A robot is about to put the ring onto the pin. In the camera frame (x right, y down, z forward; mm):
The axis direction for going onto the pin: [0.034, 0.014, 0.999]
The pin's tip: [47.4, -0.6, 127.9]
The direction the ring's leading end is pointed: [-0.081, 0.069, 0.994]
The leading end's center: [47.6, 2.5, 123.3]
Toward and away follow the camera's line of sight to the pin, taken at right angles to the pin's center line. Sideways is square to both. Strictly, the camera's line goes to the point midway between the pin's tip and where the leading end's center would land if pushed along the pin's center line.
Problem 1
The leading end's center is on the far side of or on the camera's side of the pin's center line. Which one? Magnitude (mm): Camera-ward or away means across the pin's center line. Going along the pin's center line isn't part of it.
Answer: 0 mm
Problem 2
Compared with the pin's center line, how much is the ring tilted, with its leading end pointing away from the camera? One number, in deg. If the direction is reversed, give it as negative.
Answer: -6.7
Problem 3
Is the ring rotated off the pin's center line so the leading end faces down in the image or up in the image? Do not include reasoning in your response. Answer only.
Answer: Down
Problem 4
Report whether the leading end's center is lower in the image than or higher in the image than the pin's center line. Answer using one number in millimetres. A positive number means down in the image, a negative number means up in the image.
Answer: 3
